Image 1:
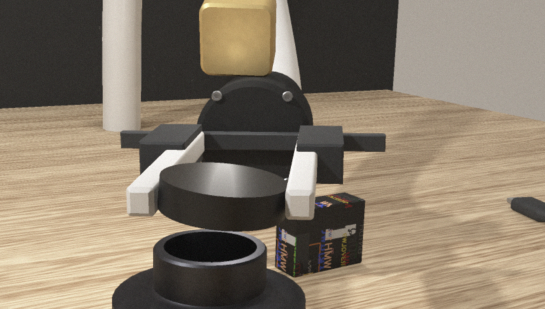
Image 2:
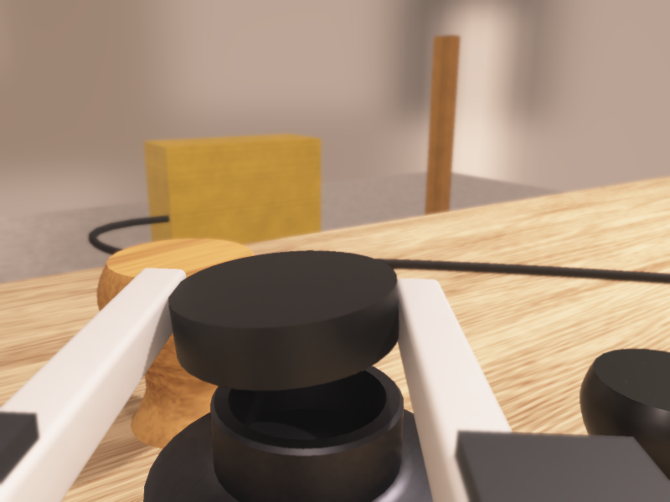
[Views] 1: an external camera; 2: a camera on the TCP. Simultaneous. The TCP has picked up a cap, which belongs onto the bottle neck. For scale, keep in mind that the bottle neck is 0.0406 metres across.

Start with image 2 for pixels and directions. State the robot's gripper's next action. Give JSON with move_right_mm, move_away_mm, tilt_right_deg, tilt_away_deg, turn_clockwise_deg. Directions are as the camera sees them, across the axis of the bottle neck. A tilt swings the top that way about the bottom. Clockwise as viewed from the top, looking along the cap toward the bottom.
{"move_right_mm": 3.7, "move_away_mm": -0.2, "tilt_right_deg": 4, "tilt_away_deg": 0, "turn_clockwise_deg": 0}
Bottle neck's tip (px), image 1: [210, 246]
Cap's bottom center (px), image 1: [221, 210]
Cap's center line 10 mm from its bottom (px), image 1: [224, 183]
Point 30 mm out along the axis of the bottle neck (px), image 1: [211, 164]
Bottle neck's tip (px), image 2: [307, 393]
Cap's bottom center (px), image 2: [289, 336]
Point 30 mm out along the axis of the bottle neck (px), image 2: [306, 258]
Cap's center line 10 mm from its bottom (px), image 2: [284, 290]
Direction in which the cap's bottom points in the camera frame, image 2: [0.07, 0.96, 0.28]
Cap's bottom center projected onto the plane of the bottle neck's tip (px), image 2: [290, 393]
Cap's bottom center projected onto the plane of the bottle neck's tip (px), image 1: [220, 246]
